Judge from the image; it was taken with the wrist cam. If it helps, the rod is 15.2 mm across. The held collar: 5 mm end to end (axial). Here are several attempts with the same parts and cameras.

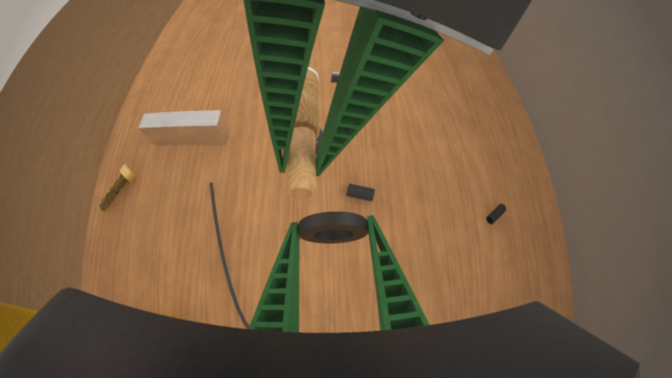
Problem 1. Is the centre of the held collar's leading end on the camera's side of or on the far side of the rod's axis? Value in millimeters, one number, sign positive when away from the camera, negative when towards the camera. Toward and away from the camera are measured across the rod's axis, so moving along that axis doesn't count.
-1.8
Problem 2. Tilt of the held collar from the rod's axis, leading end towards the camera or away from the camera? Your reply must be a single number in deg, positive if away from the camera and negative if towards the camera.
-4
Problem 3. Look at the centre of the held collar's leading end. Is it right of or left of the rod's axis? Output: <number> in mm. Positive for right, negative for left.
+14.7
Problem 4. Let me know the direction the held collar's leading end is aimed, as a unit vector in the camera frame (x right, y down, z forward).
[-0.04, -0.89, 0.44]

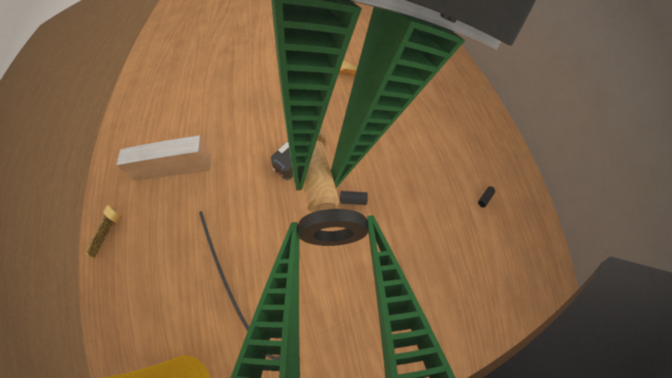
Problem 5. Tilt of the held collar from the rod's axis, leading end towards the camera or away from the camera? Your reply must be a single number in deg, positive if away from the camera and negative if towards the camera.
0
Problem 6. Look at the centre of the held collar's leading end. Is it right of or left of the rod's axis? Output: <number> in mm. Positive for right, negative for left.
+2.1
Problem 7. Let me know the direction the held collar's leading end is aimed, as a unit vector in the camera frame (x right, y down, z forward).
[-0.07, -0.85, 0.52]

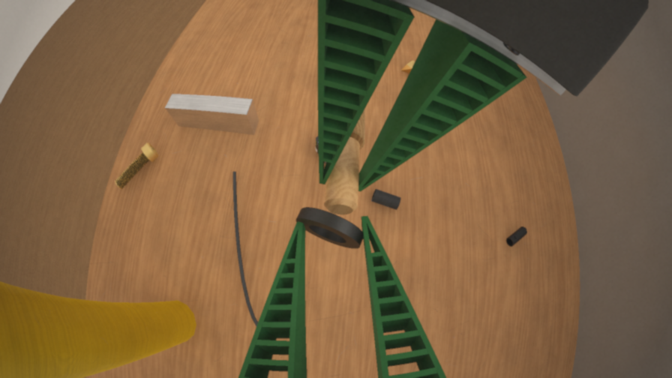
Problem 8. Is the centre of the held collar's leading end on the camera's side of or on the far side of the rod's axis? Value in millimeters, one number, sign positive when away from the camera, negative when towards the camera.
+1.8
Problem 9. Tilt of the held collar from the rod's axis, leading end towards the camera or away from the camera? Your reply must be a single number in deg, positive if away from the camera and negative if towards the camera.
-5
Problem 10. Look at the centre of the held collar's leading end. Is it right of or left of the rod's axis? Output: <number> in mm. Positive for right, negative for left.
-3.2
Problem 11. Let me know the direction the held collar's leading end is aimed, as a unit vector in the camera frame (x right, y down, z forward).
[0.37, -0.84, 0.38]

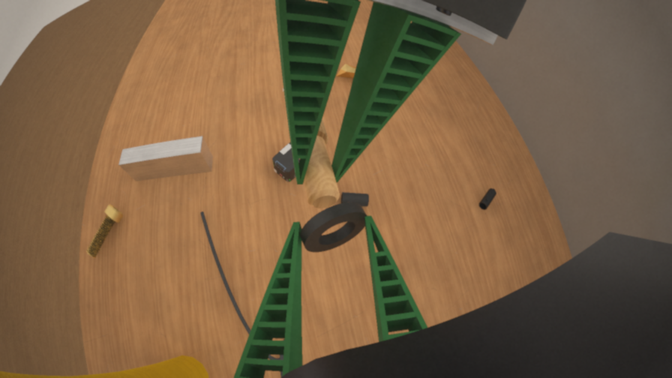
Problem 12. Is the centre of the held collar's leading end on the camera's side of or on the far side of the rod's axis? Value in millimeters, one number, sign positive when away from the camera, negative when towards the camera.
+0.8
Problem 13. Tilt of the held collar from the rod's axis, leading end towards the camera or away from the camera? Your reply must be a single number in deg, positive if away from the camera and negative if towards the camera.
+1
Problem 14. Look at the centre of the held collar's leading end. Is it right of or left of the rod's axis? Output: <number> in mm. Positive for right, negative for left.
+0.8
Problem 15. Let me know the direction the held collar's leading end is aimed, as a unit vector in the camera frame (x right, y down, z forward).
[-0.43, -0.74, 0.53]

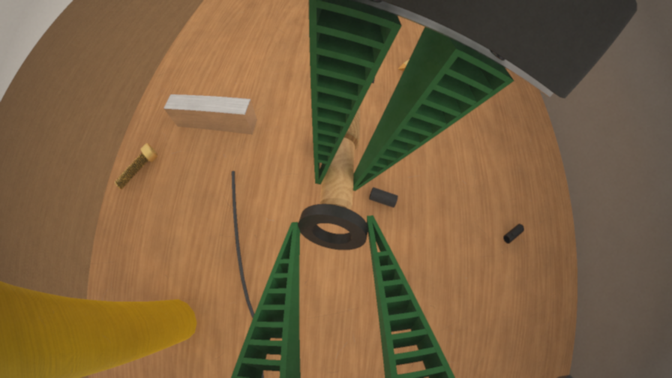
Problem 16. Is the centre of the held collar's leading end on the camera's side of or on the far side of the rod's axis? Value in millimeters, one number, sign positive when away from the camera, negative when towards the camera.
-1.7
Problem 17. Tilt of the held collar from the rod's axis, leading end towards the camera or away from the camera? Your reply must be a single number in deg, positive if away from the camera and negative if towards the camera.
+10
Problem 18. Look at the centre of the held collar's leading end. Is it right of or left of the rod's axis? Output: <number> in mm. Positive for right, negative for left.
-0.2
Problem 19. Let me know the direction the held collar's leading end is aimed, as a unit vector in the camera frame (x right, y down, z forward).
[0.20, -0.77, 0.61]

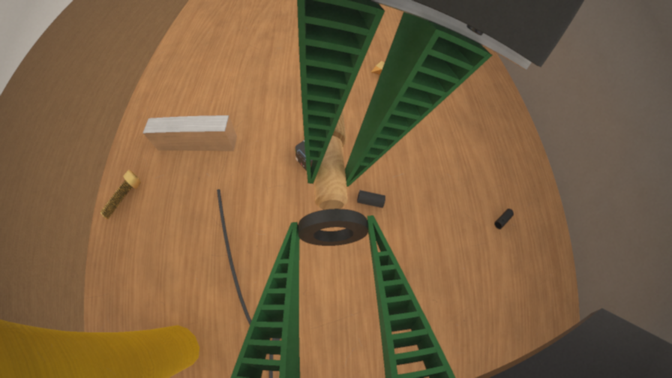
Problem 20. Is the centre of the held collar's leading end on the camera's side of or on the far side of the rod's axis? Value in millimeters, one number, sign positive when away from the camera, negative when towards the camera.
0.0
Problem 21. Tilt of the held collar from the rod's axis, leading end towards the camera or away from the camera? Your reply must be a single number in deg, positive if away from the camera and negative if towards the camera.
0
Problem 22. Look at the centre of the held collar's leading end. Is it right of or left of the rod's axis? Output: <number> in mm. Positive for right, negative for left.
0.0
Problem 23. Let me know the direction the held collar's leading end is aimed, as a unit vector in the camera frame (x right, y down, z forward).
[-0.07, -0.85, 0.52]

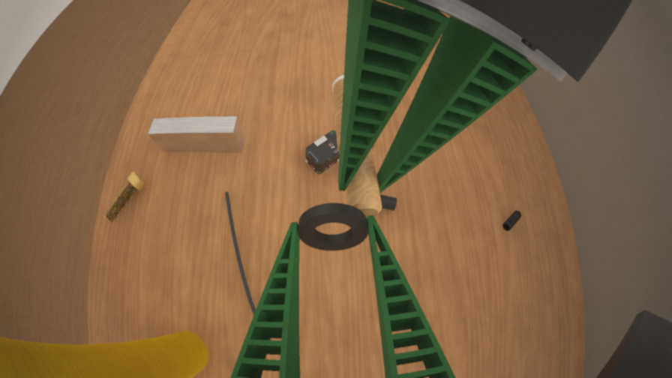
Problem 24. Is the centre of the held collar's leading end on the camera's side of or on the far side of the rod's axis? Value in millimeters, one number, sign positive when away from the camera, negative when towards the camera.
+0.5
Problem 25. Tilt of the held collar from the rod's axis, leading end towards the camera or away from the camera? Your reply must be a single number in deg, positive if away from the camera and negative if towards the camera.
+11
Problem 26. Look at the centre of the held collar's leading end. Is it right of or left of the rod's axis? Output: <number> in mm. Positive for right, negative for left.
-15.0
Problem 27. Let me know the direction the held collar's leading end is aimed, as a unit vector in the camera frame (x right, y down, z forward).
[-0.03, -0.74, 0.67]

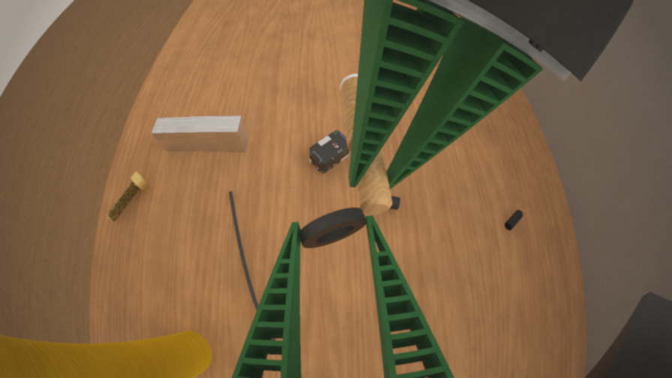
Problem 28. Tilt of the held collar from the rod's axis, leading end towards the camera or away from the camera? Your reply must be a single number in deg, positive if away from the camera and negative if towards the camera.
-8
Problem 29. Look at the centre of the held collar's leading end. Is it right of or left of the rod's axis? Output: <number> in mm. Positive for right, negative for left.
-21.1
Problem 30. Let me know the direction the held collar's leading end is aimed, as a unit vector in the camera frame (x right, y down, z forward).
[-0.36, -0.85, 0.39]
